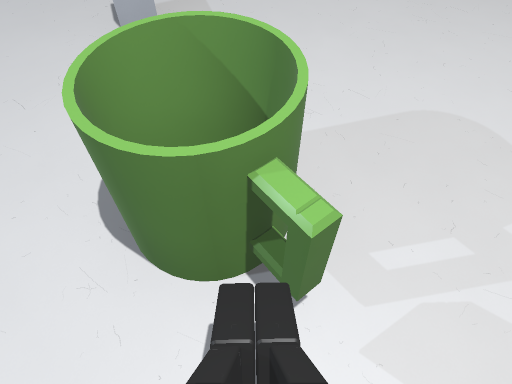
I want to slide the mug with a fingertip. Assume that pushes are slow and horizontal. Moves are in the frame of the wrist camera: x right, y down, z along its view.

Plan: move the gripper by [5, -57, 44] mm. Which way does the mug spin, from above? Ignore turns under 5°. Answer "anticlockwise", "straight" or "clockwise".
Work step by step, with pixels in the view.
The push goes from [254, 317] to [266, 144].
In the view, it goes mostly up.
The center of mass is at [212, 170]. Projected to the push's height, it's at [209, 157].
The push's line passes right of the center of mass.
Pushing up, right of the center of mass, turns it counterclockwise.
Answer: anticlockwise

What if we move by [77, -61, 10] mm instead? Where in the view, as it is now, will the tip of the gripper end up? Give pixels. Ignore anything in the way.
[494, 117]

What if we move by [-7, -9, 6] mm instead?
[232, 282]
